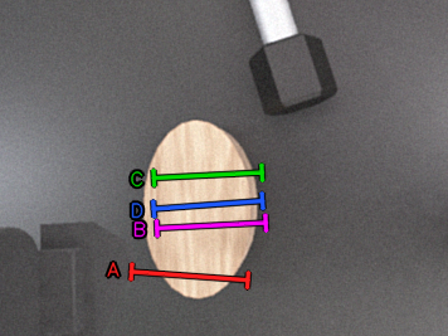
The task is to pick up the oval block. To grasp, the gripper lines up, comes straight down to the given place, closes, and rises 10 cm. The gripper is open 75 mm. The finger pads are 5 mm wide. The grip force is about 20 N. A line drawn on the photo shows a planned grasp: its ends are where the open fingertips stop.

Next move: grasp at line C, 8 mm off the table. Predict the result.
It's held firmly, and lifts cleanly.
